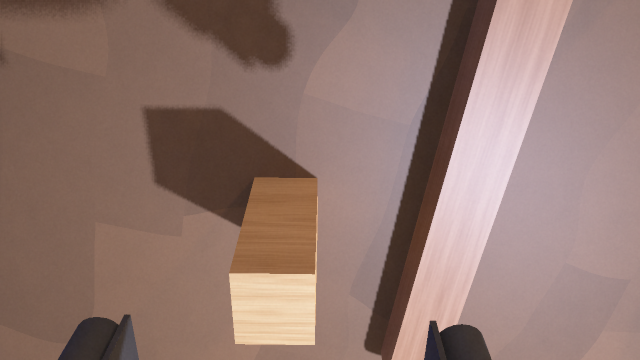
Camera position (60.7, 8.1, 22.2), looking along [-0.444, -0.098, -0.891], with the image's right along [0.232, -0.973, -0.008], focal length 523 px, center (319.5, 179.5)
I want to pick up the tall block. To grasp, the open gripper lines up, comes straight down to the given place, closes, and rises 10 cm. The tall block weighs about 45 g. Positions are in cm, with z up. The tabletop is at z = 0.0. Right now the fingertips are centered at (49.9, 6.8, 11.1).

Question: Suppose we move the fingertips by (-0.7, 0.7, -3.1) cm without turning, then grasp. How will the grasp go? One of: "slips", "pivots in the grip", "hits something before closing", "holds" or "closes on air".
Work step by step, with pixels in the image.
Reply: Open fingertips: (143, 282) and (385, 286)
Their height above the table: 8.0 cm
Way in: clear.
Between the pads: nothing. They close 0.6 cm short of it.
Answer: closes on air

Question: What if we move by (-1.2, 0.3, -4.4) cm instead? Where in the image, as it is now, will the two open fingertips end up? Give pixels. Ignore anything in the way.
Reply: (162, 272) and (385, 277)

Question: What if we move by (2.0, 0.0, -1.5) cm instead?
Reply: (157, 248) and (439, 254)
